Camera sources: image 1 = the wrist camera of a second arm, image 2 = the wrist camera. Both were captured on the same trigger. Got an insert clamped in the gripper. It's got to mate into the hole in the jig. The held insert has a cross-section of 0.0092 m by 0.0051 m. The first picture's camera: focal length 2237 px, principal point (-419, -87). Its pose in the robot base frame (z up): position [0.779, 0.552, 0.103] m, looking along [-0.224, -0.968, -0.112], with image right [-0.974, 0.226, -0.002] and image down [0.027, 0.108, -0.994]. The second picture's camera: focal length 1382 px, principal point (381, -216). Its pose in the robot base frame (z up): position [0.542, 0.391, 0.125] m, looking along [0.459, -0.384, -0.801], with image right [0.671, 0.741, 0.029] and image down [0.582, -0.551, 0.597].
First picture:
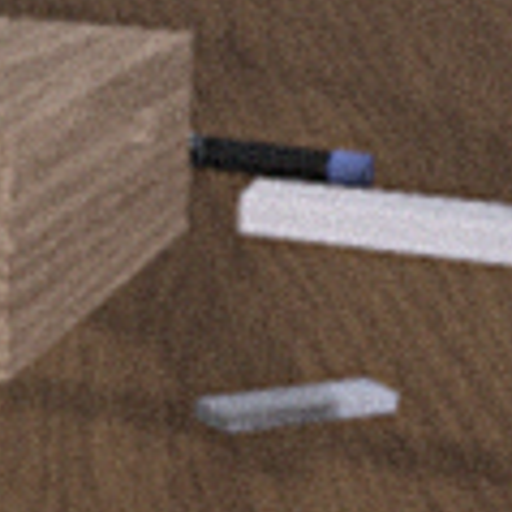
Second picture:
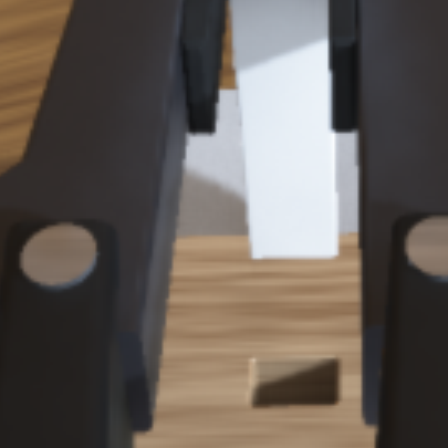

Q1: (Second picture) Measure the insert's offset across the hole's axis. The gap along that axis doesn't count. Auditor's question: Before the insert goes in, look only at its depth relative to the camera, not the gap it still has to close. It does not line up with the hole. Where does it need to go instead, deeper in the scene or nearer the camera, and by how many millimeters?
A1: Nearer the camera, 8 mm
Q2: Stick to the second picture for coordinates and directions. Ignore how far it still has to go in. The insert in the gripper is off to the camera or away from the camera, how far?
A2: Away from the camera, 8 mm.
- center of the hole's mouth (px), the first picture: (142, 129)
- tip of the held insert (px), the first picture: (247, 205)
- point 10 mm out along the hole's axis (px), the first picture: (220, 137)
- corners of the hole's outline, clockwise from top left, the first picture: (132, 115), (152, 102), (151, 142), (131, 156)
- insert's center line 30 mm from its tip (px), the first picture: (499, 233)
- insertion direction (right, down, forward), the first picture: [-0.87, -0.05, 0.49]
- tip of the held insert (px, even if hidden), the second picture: (294, 239)
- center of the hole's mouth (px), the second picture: (294, 380)
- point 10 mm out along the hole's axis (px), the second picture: (291, 329)
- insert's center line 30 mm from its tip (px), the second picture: (284, 50)
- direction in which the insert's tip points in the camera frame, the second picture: [-0.01, 0.80, 0.60]
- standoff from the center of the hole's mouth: 14 mm
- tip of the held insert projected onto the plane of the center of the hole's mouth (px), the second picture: (297, 311)
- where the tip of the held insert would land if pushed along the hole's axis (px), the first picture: (140, 192)
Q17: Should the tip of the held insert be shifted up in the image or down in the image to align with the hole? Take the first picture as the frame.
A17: up
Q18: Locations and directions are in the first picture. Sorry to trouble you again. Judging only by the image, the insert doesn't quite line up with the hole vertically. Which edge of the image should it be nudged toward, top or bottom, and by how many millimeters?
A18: Top, 8 mm
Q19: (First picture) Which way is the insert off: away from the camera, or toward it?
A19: away
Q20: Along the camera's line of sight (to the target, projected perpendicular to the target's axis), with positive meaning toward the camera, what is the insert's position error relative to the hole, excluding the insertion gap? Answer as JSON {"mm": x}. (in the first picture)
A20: {"mm": -2}
